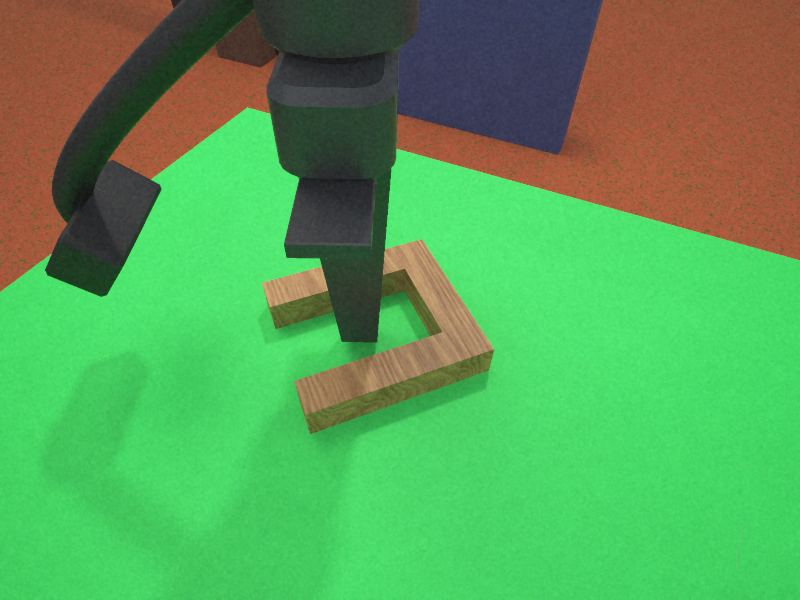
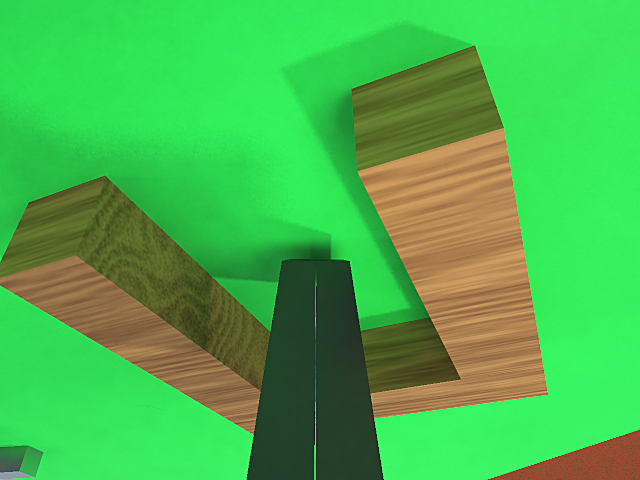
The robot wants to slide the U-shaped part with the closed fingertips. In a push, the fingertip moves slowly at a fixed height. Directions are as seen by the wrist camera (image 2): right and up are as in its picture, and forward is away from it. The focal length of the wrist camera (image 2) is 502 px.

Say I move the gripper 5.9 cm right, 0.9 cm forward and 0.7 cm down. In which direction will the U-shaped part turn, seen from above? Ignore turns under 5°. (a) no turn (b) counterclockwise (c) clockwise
c
